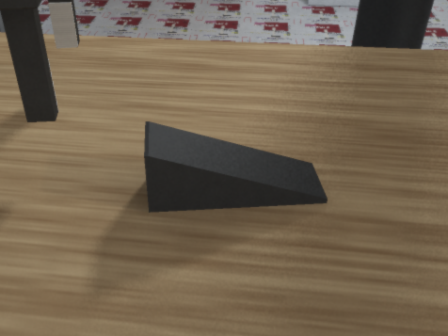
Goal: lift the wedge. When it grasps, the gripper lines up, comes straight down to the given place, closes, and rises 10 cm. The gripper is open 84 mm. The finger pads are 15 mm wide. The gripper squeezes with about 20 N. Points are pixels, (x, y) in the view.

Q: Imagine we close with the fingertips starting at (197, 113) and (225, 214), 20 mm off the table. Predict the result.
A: It's held firmly, and lifts cleanly.
